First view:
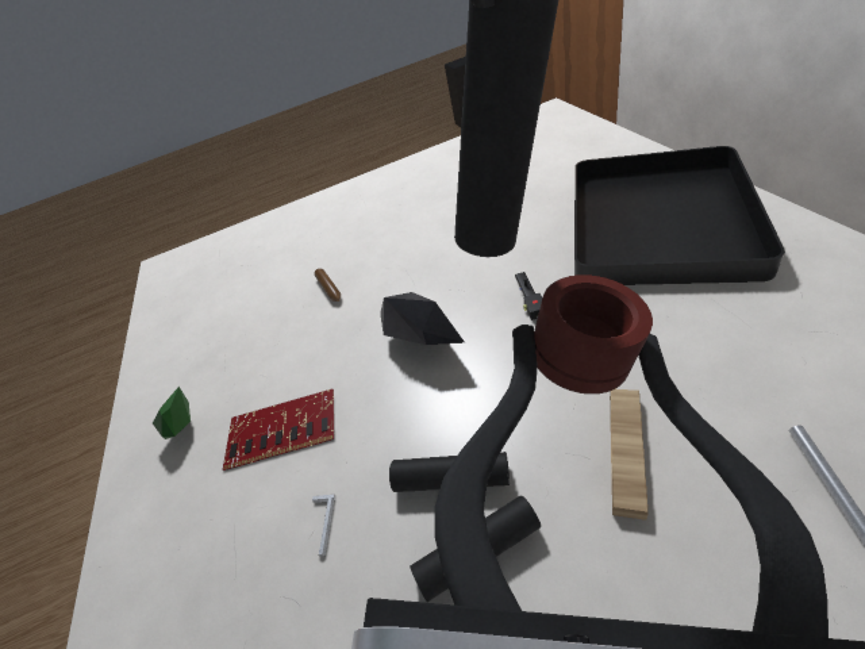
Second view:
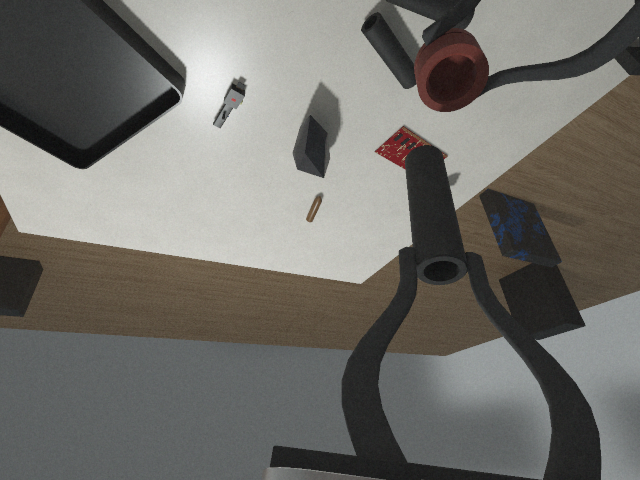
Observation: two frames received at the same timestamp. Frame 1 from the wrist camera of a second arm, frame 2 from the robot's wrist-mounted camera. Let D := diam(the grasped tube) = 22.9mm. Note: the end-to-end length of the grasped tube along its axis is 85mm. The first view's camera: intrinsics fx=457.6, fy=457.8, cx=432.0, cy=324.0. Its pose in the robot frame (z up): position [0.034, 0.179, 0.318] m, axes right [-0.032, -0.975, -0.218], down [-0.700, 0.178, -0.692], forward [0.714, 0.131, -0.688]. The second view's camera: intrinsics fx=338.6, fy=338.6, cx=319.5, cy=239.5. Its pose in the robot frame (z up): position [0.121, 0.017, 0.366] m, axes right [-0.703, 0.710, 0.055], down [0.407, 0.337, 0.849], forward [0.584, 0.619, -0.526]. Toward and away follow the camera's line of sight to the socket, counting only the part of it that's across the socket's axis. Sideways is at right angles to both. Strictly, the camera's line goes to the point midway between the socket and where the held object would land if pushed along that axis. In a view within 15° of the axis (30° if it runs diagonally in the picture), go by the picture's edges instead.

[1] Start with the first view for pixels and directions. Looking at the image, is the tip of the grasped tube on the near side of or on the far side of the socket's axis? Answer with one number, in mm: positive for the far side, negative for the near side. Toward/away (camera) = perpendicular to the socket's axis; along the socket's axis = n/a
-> 24.8
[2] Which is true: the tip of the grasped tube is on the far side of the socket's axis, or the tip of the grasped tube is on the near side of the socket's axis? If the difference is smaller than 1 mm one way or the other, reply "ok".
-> far side
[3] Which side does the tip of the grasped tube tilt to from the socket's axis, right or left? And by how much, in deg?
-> 0 deg
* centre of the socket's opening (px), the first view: (596, 308)
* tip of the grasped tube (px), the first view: (485, 238)
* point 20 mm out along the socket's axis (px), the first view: (614, 258)
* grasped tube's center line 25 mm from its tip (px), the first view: (492, 175)
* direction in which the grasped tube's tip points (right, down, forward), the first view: [-0.02, 0.71, 0.70]
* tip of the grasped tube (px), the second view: (423, 161)
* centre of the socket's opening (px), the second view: (452, 80)
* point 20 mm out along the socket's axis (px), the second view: (458, 98)
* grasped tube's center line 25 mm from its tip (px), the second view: (427, 187)
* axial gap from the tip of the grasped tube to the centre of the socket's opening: 1.7 mm
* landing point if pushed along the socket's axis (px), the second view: (423, 159)
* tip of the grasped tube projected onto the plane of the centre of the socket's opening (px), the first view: (484, 242)
